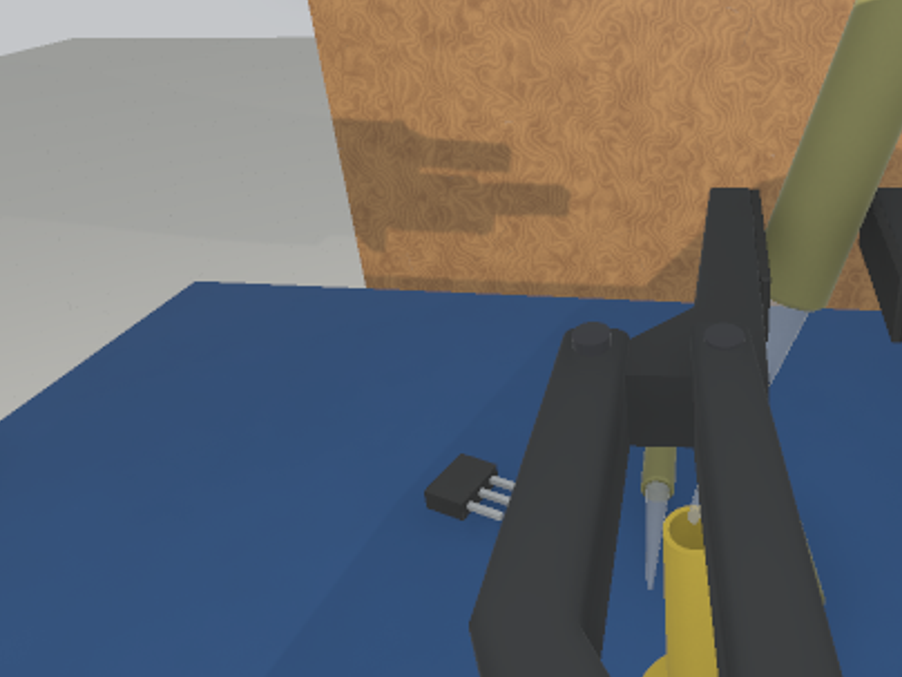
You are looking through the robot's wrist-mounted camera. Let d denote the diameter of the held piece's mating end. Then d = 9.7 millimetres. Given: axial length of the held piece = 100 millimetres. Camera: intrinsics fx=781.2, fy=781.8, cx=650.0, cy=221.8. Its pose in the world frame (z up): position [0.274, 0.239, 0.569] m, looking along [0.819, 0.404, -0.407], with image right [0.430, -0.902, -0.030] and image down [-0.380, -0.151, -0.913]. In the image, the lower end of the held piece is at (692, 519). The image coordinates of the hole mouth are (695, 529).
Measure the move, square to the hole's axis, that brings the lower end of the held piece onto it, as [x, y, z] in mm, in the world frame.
[7.8, 2.8, 0.0]
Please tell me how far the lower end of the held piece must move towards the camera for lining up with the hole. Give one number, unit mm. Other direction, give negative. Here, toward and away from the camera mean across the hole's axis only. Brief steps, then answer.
Tip at (692, 519), hole at (695, 529)
Gap along the axis ≈ 10.7 mm
Pushed straight in, it lands at (692, 562)
Its miss has a component of 33.4 px towards the camera
Scale that way ≈ 4.04 px/mm
Offset = 33.4 / 4.04 = 8.3 mm
=> -8.3
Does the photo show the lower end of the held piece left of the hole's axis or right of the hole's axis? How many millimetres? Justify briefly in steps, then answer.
Tip at (692, 519), hole at (695, 529)
Gap along the axis ≈ 10.7 mm
Pushed straight in, it lands at (692, 562)
Its miss has a component of 2.6 px left
Scale that way ≈ 5.15 px/mm
Offset = 2.6 / 5.15 = 0.5 mm
=> Left, 0.5 mm
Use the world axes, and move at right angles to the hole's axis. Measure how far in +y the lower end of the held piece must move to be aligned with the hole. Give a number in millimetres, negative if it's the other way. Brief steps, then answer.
Move right ≈ 0.5 mm, along [0.39, -0.92, 0.00]
Move away from the camera ≈ 8.3 mm, along [0.92, 0.39, 0.00]
y: 0.5 × -0.92 + 8.3 × 0.39 = 2.8 mm
=> +2.8
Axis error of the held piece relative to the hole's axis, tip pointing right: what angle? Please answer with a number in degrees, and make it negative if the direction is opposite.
-20
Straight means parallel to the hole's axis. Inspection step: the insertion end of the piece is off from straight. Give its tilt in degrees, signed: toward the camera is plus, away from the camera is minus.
7°
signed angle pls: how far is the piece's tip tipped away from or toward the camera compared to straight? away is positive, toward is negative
-7°
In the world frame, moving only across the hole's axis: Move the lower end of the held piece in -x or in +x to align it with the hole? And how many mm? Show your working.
Move right ≈ 0.5 mm, along [0.39, -0.92, 0.00]
Move away from the camera ≈ 8.3 mm, along [0.92, 0.39, 0.00]
x: 0.5 × 0.39 + 8.3 × 0.92 = 7.8 mm
=> +x, 7.8 mm
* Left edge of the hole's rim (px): (669, 529)
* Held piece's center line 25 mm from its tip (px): (738, 406)
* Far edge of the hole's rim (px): (694, 509)
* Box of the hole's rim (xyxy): [669, 510, 721, 549]
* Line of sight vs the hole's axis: 44°
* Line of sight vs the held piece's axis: 55°
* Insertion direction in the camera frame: [0.03, 0.91, 0.41]
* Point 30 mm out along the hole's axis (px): (693, 406)
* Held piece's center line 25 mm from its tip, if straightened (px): (691, 409)
